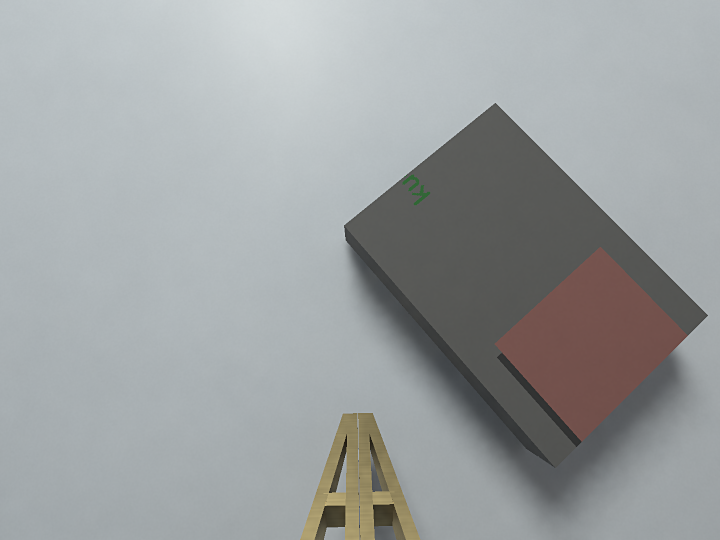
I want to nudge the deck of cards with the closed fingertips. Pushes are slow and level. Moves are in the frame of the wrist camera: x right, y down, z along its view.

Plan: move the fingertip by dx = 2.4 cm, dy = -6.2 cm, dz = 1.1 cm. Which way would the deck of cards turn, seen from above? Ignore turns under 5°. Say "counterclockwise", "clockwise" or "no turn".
clockwise
